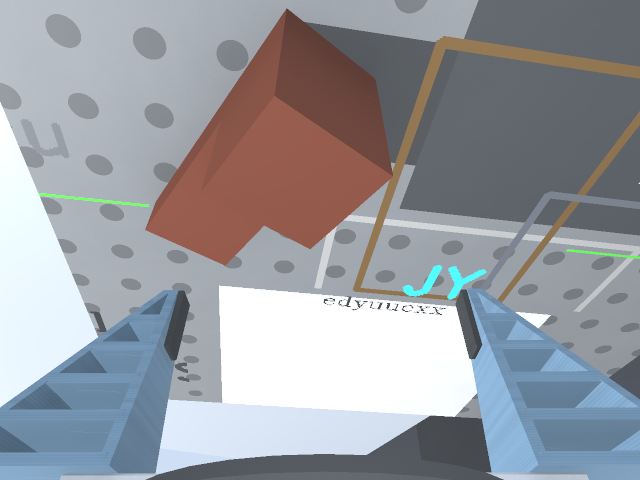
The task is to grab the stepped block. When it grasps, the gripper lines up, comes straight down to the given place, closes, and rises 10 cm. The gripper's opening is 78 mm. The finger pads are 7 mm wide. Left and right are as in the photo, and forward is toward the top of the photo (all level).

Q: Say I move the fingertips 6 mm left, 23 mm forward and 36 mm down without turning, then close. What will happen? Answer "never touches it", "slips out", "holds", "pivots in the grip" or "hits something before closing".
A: holds
